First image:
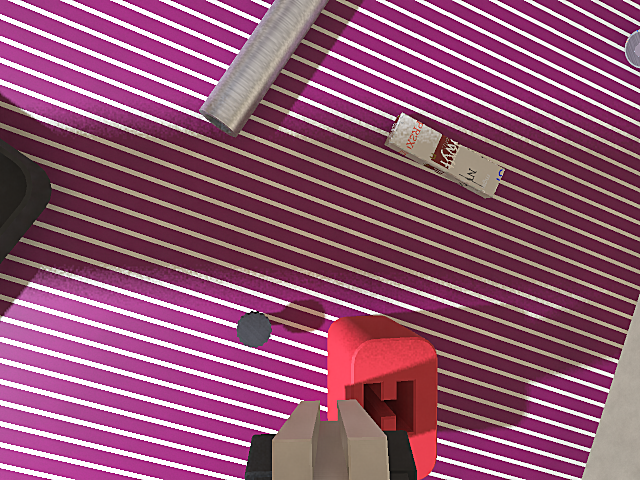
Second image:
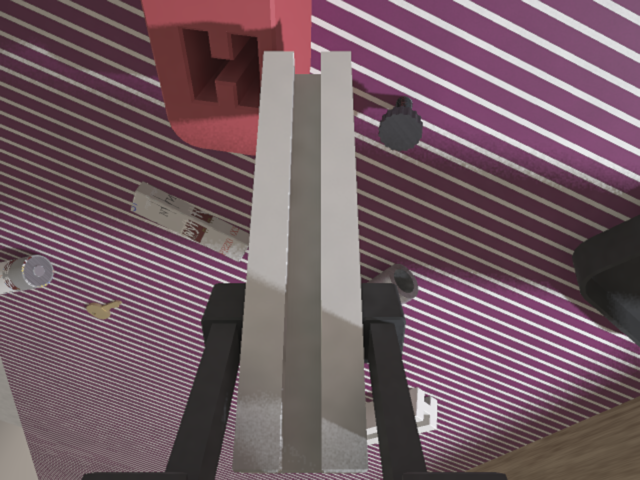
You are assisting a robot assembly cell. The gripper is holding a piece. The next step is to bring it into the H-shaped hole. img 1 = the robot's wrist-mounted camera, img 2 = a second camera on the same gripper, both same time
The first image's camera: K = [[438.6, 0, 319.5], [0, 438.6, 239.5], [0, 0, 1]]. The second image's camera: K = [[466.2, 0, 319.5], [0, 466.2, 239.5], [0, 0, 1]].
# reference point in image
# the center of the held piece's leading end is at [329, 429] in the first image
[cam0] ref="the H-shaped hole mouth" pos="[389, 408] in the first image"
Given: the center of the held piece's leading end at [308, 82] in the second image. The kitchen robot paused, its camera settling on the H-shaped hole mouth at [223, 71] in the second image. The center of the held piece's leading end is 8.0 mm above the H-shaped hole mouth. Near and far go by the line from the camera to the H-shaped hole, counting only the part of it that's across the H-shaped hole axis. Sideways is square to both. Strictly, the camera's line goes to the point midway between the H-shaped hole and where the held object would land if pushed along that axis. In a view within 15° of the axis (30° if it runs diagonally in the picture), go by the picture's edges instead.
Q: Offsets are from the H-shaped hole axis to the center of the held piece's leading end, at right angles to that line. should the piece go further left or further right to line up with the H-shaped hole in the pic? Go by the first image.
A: further right
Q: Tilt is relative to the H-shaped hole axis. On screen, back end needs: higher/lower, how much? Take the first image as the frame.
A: Lower, 17.3°
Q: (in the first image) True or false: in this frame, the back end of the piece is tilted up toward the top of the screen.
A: True
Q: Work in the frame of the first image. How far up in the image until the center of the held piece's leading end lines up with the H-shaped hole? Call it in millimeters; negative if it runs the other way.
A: 4
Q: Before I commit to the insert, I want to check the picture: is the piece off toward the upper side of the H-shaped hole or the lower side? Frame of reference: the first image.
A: It's off toward the lower side in the picture.
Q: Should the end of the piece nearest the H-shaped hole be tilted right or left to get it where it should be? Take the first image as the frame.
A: left
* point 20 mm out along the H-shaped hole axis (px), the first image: [404, 426]
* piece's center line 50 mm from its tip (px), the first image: [329, 449]
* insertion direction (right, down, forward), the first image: [-0.19, -0.02, 0.98]
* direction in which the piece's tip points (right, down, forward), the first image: [0.02, 0.28, 0.96]
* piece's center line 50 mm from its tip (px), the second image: [306, 215]
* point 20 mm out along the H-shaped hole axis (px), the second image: [202, 99]
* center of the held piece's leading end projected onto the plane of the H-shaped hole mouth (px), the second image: [313, 71]
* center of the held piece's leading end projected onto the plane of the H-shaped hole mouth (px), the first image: [325, 422]
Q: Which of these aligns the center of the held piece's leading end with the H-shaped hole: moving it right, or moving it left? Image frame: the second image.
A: left
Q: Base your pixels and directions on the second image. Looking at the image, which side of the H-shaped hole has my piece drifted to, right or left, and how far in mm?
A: Right, 26 mm
